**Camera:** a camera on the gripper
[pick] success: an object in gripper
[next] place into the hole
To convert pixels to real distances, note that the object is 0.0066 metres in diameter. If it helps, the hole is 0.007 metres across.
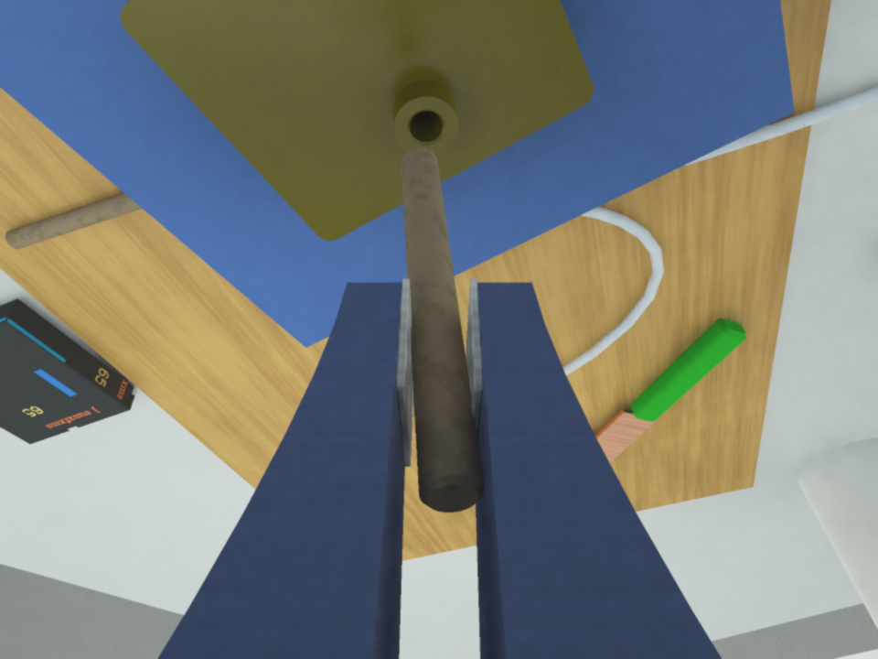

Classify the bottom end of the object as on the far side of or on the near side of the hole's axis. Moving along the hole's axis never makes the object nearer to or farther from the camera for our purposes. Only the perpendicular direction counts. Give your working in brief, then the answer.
Tip at (419, 162), hole at (426, 127)
Gap along the axis ≈ 18.6 mm
Pushed straight in, it lands at (414, 114)
Its miss has a component of 15.2 px to the near side
Scale that way ≈ 4.59 px/mm
Offset = 15.2 / 4.59 = 3.3 mm
So: near side
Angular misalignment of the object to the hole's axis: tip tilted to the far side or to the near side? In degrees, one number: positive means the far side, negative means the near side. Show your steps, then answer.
If it were straight, the object would be seen about 31° from end-on
It's seen about 28° from end-on
Its back end leans 31 - 28 = 3° to the near side, so its tip points to the far side
So: 3
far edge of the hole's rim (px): (428, 143)
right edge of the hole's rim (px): (443, 125)
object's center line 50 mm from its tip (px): (439, 366)
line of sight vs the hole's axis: 28°
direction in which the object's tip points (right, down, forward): [-0.07, -0.69, 0.72]
